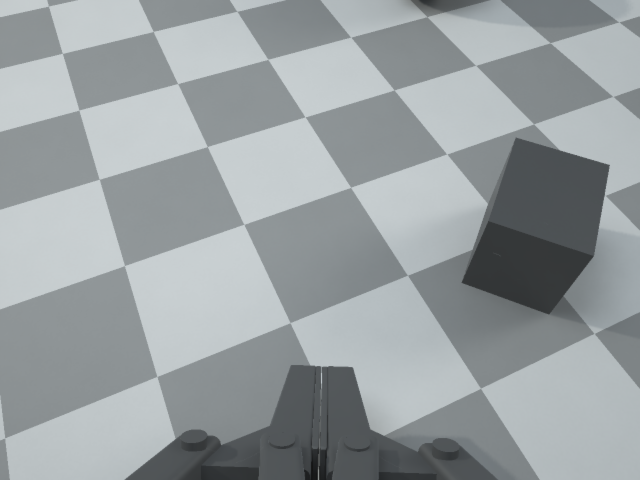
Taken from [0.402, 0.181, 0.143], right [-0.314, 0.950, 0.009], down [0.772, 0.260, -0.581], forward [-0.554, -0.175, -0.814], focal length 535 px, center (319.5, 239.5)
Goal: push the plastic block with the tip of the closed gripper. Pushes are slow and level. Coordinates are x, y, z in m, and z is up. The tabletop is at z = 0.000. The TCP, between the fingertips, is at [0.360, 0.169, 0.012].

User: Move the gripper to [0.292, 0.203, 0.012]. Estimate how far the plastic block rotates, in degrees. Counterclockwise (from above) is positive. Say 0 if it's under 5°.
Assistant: -27

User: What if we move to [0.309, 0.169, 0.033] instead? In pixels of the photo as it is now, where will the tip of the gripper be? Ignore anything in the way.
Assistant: [380, 197]
